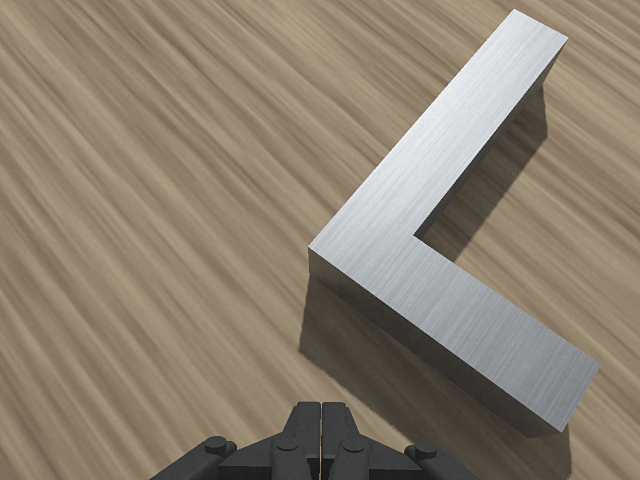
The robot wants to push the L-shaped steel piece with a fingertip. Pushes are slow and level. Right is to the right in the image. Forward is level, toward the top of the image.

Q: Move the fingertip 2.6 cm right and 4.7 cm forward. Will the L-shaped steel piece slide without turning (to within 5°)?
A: Yes.
